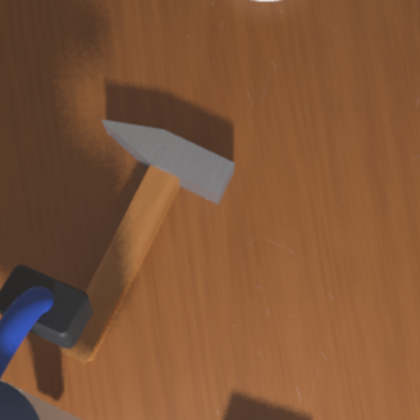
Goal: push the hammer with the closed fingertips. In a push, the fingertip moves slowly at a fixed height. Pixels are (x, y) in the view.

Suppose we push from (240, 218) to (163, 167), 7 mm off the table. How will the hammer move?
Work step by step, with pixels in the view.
In the view, it goes mostly left.
The center of mass is at (172, 170).
The push's line passes through the center of mass.
Pushing left, through the center of mass, slides it with almost no turn.
Answer: It slides along with almost no turn.
